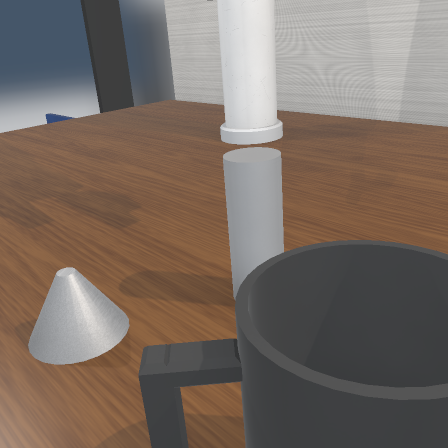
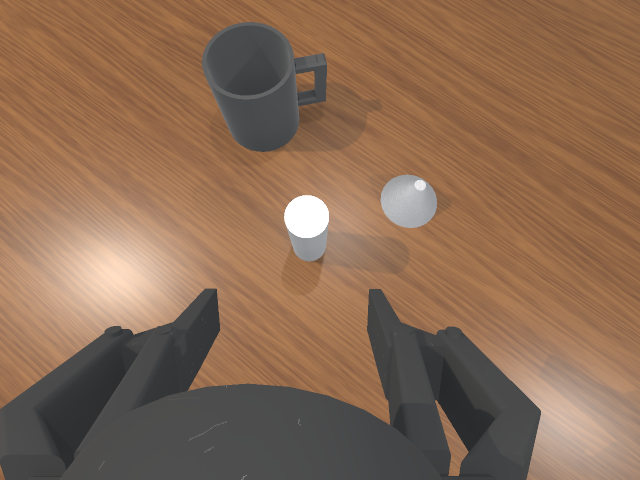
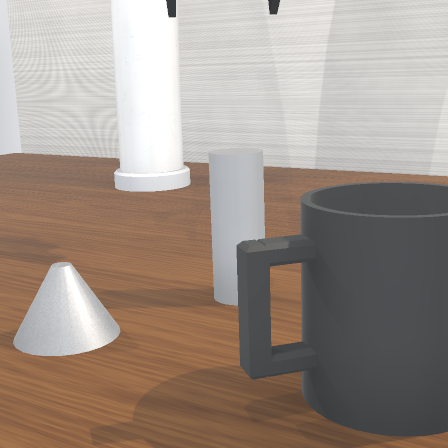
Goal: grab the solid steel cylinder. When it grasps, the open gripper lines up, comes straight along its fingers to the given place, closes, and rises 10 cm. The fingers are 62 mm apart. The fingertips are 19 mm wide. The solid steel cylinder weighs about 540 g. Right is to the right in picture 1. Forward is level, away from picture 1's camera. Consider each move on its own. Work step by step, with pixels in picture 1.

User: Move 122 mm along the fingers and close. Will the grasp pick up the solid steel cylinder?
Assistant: Open fingertips: (206, 186) and (313, 184)
Their height above the table: 68 mm
Way in: clear.
The fingers overlap it by 22 mm from their tips.
Width at the pads: 30 mm
Once gripped, the pads press on it head-on.
Weight: about 540 g
Center of mass: (255, 228)
The pads can hold that.
Answer: Yes

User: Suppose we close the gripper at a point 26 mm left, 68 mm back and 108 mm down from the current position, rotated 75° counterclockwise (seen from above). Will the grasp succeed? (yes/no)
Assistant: Open fingertips: (208, 216) and (254, 178)
Their height above the table: 66 mm
Way in: clear.
The fingers overlap it by 22 mm from their tips.
Width at the pads: 31 mm
Once gripped, the pads press on it about 10° from head-on.
Weight: about 540 g
Center of mass: (255, 228)
The pads can hold that.
Answer: yes

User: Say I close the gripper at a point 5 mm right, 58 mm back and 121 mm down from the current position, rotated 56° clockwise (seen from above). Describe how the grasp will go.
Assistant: Open fingertips: (262, 192) and (317, 224)
Their height above the table: 53 mm
Way in: clear.
The fingers overlap it by 5 mm from their tips.
They meet a corner or a slope.
That's too steep for friction to hold.
Answer: It slips out as the fingers close.

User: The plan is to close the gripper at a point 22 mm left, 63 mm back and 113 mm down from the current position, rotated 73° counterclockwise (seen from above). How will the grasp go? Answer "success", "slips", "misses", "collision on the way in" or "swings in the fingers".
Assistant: Open fingertips: (215, 220) and (261, 183)
Their height above the table: 61 mm
Way in: clear.
The fingers overlap it by 27 mm from their tips.
Width at the pads: 31 mm
Once gripped, the pads press on it about 5° from head-on.
Weight: about 540 g
Center of mass: (255, 228)
The pads can hold that.
Answer: success
